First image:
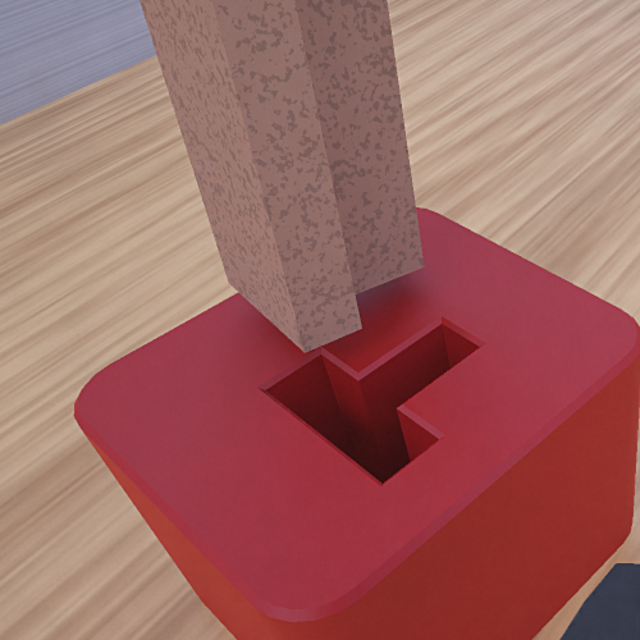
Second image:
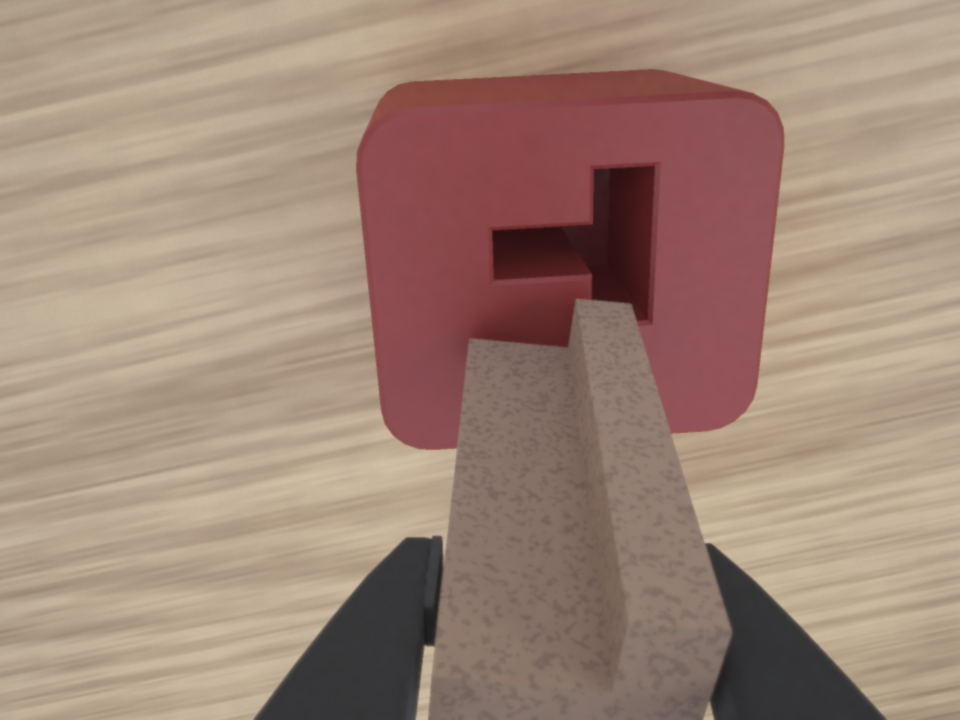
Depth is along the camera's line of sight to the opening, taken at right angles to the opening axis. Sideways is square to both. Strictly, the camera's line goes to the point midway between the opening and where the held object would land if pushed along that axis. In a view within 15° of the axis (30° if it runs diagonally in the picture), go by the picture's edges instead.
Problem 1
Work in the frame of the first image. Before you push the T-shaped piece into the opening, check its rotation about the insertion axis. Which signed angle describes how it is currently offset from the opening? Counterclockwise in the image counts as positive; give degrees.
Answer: -7°

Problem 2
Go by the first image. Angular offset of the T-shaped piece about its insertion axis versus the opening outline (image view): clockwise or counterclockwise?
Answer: clockwise

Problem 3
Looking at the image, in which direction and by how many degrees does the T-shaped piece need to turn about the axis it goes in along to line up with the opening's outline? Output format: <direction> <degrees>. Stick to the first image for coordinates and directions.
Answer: counterclockwise 7

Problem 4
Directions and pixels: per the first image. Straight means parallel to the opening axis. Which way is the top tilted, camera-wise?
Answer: Away from the camera.

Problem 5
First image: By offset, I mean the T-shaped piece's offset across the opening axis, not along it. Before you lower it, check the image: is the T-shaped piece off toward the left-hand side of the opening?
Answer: Yes

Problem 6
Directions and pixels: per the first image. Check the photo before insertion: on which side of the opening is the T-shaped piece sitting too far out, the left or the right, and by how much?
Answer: The left, 5.2 mm

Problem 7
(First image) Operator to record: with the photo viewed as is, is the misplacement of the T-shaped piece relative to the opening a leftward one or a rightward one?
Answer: Leftward

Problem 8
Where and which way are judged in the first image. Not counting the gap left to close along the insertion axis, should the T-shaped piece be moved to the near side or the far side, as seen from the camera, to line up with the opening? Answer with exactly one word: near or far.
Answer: near

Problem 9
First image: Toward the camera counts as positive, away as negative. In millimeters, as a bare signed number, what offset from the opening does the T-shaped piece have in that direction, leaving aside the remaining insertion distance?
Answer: -25.5

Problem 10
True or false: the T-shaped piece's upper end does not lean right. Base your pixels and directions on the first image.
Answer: false

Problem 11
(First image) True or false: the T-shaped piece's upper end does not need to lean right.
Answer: true

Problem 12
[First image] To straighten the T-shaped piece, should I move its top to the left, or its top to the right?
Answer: Top to the left
